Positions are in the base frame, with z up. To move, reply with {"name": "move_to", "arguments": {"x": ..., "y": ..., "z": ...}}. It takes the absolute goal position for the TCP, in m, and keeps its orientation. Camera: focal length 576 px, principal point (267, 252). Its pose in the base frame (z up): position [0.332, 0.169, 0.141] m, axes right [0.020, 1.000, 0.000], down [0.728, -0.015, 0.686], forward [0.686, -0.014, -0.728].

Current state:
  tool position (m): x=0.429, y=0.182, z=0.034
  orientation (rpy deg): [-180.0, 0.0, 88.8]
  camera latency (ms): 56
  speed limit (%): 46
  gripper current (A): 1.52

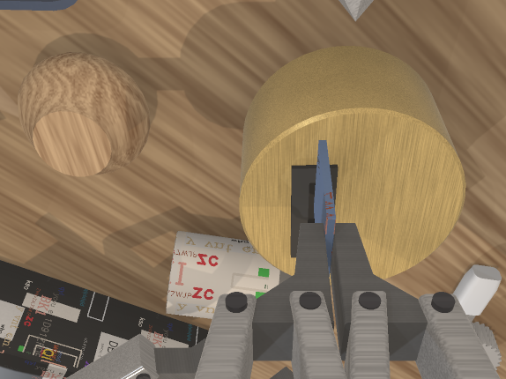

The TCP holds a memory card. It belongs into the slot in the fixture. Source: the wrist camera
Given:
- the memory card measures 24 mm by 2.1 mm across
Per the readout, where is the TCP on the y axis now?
0.182 m
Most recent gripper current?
1.52 A
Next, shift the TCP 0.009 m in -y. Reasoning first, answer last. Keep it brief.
Now at x=0.429, y=0.182, z=0.034
Move by x=0.000, y=-0.009, z=0.000
x: 0.429 + 0.000 = 0.429
y: 0.182 - 0.009 = 0.173
z: 0.034 + 0.000 = 0.034
So: {"name": "move_to", "arguments": {"x": 0.429, "y": 0.173, "z": 0.034}}
